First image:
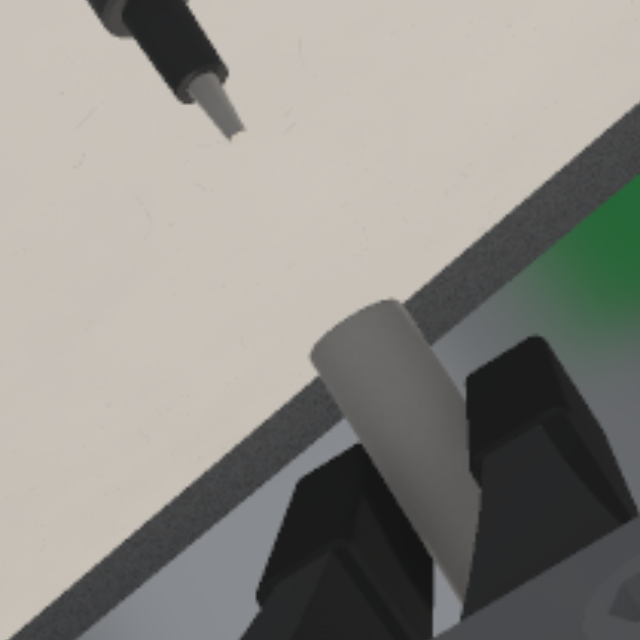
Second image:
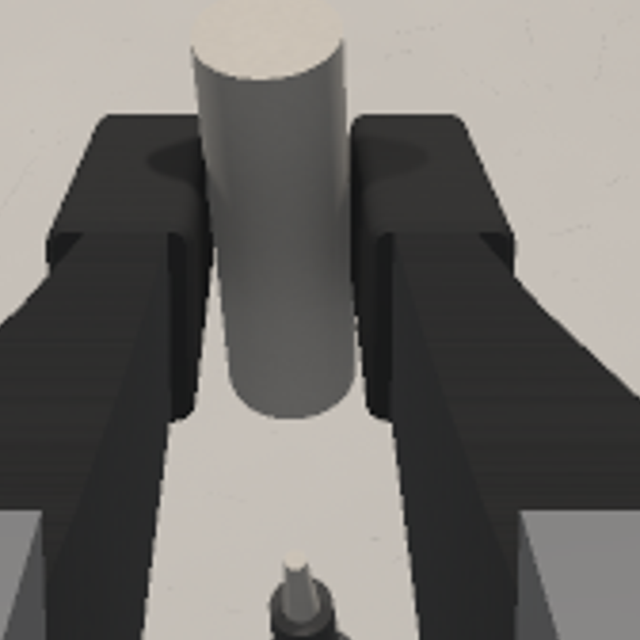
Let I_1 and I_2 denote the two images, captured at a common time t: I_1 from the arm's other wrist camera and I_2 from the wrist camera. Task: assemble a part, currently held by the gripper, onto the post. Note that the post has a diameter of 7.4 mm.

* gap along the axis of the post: 25 mm
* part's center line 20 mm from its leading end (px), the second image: (280, 208)
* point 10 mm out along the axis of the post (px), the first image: (285, 206)
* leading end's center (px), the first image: (354, 329)
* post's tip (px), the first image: (238, 137)
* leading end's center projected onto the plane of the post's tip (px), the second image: (311, 535)
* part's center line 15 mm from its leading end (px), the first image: (428, 445)
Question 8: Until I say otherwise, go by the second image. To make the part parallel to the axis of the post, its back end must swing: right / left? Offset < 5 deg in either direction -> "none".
none
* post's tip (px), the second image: (295, 559)
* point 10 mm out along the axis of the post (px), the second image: (287, 497)
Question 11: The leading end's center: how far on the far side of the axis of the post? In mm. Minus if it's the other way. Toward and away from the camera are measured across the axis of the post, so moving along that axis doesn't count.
2
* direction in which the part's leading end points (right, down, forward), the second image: [0.06, 0.83, 0.56]
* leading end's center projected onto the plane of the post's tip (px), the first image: (236, 152)
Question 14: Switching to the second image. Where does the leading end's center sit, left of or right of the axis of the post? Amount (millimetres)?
2 mm right
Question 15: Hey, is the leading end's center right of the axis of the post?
yes
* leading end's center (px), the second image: (292, 369)
